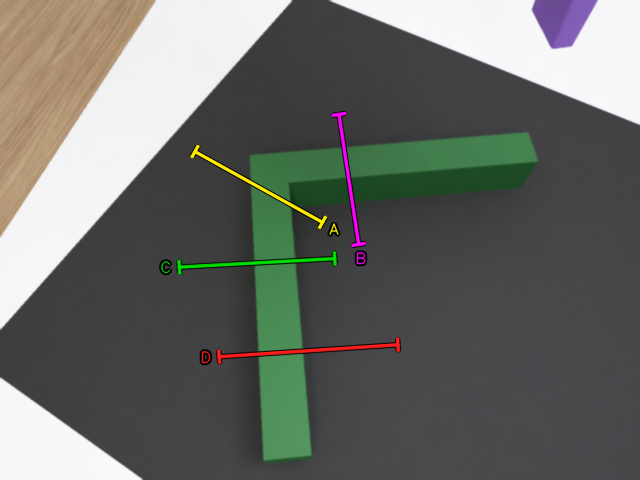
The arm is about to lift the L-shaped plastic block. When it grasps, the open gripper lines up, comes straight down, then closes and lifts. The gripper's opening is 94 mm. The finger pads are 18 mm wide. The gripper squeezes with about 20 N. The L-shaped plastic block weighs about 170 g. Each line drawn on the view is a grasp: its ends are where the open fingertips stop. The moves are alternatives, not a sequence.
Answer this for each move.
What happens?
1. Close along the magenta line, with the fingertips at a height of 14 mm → It's held firmly, and lifts cleanly.
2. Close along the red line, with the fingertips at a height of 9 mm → It's held firmly, and lifts cleanly.
